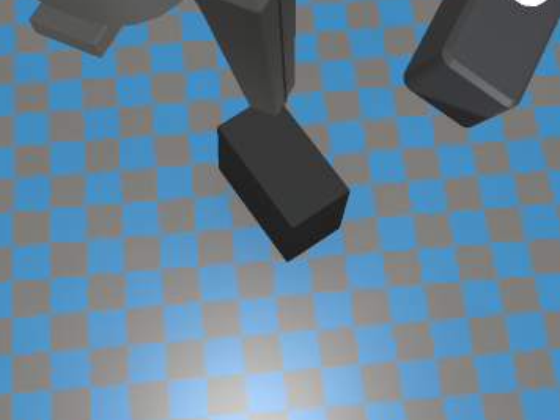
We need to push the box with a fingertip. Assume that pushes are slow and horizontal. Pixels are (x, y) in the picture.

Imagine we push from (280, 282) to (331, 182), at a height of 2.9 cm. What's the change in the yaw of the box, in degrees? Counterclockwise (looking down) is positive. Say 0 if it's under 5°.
56

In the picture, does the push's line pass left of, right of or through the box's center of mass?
Right of it

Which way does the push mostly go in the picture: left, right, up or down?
up
